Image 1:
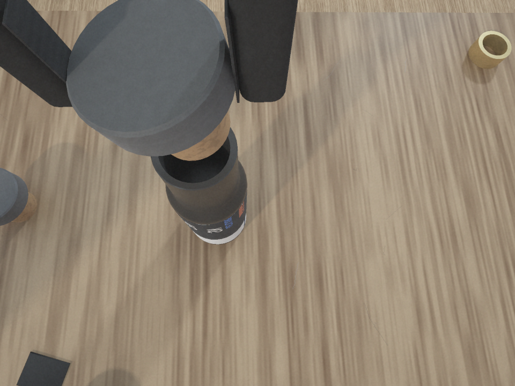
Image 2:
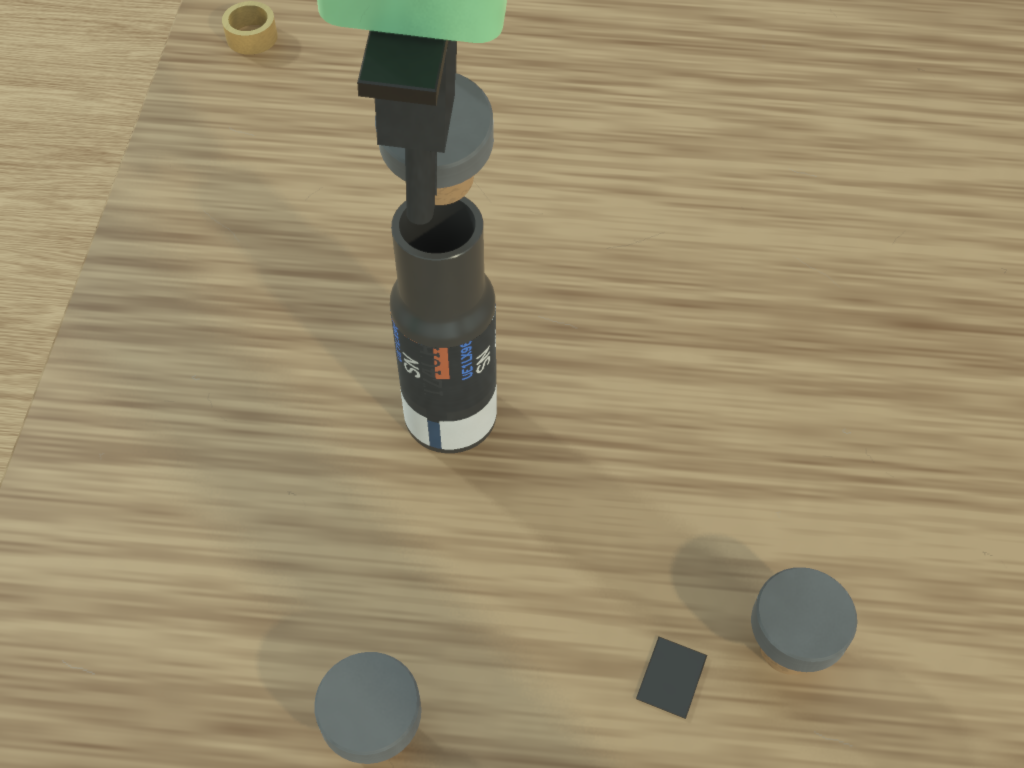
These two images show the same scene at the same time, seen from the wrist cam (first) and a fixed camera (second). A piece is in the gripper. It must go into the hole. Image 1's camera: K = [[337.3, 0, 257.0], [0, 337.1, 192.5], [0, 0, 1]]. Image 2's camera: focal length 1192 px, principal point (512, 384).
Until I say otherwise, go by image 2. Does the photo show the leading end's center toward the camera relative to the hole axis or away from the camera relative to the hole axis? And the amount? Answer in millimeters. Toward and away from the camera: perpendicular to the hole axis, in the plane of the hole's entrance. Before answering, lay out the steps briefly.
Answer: Image 2: leading end at (440, 175), hole at (437, 223)
Image 1: leading end at (194, 126), hole at (194, 148)
Let g be the gap along the axis, d the offset away from image 2's camera, and s the offset to the right in image 2
s ≈ 2.4 mm
In image 2 it looks 17.6 mm out along the axis: 0.66 g + 0.75 d = 17.6
In image 1 it looks 2.7 mm across the axis (right is positive): 0.99 d - 0.15 s = 2.7
Solving: g = 23.2 mm, d = 3.1 mm
Final answer: away, 3.1 mm

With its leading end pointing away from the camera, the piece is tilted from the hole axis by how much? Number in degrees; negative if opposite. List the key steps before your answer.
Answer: Leading end at (440, 175)
10 mm back along its center line: (438, 160)
If it were straight, that would be at (439, 156)
The difference has a component of 4.1 px toward the camera
At about 2.02 px/mm, that's 4.1 / 2.02 = 2.0 mm
Its tail end leans asin(2.0 / 10) = 12° that way, so its leading end points away from the camera
Final answer: 12

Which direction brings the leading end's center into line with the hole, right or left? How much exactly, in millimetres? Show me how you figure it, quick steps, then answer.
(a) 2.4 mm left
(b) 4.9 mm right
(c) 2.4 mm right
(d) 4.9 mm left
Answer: Leading end at (440, 175), hole at (437, 223)
Gap along the axis ≈ 23.1 mm
Pushed straight in, it lands at (443, 217)
Its miss has a component of 6.2 px right
Scale that way ≈ 2.6 px/mm
Offset = 6.2 / 2.6 = 2.4 mm
Final answer: a

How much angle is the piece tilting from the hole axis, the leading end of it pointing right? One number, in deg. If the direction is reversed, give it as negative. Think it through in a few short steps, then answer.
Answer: Leading end at (440, 175)
10 mm back along its center line: (438, 160)
If it were straight, that would be at (439, 156)
The difference has a component of 0.7 px left
At about 2.76 px/mm, that's 0.7 / 2.76 = 0.3 mm
Its tail end leans asin(0.3 / 10) = 2° that way, so its leading end points right
Final answer: 2

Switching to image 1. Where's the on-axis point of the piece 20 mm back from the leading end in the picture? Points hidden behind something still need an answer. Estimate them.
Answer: (170, 95)

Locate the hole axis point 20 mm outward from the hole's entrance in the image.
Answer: (186, 126)

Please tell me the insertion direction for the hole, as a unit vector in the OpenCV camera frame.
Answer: [-0.04, 0.27, 0.96]

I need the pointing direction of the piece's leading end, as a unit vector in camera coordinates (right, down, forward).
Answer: [0.16, 0.25, 0.95]

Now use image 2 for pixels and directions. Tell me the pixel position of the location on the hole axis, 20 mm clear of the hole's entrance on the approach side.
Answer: (434, 188)

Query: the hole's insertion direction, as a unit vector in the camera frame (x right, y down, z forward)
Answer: [-0.01, 0.55, 0.84]

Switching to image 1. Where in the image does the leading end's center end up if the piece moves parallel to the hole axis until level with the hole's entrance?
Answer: (202, 152)
